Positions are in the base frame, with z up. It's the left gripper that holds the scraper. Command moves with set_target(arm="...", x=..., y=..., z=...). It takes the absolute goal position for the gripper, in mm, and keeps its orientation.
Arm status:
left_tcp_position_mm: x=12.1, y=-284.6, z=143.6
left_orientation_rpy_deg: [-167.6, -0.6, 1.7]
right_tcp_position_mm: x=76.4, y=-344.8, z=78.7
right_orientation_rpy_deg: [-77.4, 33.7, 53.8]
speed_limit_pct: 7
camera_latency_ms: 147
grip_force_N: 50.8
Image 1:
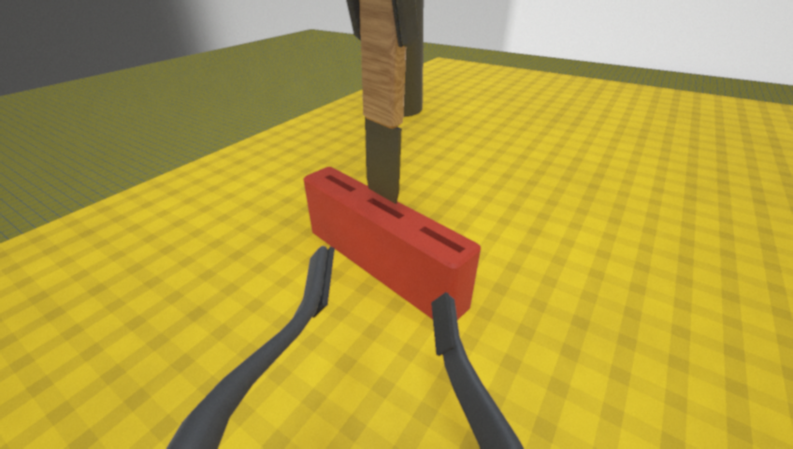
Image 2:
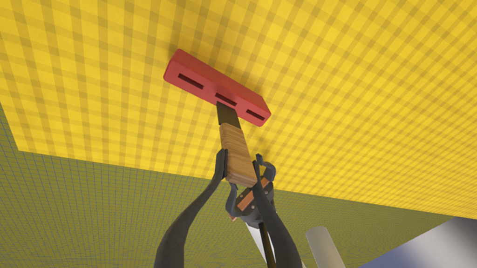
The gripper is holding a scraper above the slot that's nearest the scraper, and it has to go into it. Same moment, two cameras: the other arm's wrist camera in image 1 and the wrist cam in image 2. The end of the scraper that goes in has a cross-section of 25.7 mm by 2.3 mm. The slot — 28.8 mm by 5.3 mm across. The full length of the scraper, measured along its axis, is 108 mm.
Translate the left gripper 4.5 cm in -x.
set_target(arm="left", x=-32.9, y=-284.6, z=143.6)
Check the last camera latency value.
147 ms
